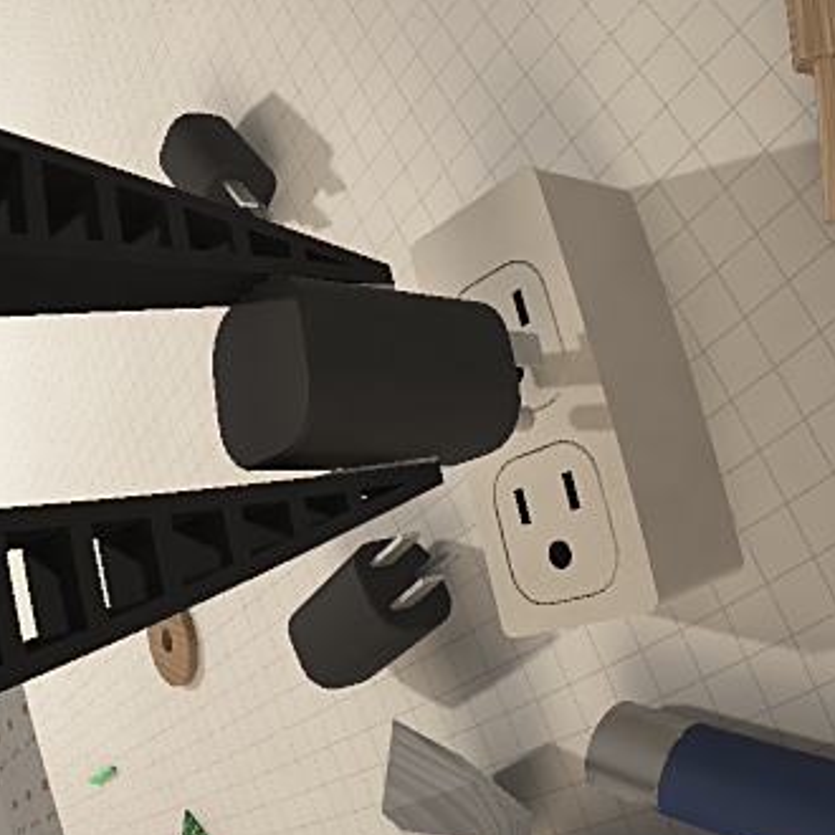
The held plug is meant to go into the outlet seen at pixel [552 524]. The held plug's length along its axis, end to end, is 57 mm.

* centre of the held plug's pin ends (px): (521, 388)
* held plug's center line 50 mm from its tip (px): (297, 376)
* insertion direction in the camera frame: [0.80, 0.01, 0.60]
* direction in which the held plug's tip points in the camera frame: [0.81, 0.07, 0.58]
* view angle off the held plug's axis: 42°

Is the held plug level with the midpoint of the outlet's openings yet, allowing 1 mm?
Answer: no
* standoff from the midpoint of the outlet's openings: 4.7 mm
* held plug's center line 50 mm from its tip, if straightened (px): (300, 396)
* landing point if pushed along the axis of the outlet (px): (537, 387)
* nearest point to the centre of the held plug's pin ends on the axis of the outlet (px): (536, 528)

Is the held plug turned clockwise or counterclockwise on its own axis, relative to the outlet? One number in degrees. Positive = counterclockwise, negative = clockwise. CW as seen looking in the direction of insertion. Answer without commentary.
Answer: -2

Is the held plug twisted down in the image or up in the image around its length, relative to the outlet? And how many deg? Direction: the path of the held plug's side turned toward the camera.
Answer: down, 2°

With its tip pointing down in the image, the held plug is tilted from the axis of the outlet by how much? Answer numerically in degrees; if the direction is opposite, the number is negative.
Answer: 4
